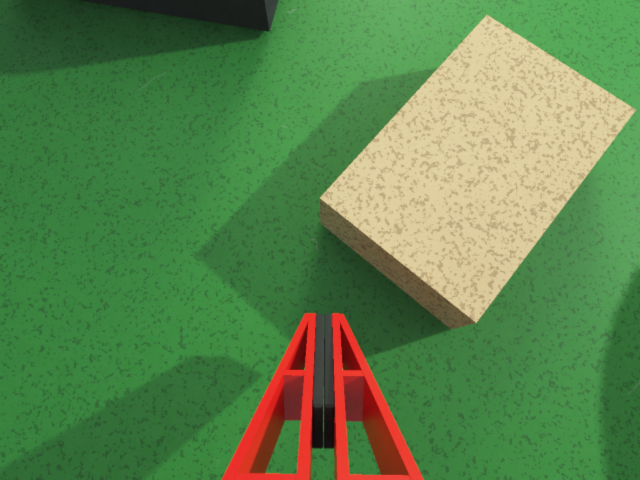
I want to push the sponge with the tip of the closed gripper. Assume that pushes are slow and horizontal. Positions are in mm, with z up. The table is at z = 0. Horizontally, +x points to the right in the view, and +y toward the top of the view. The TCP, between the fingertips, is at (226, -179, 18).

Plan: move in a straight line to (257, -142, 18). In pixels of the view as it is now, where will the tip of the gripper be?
(418, 216)

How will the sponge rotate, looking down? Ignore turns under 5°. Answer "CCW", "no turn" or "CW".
no turn
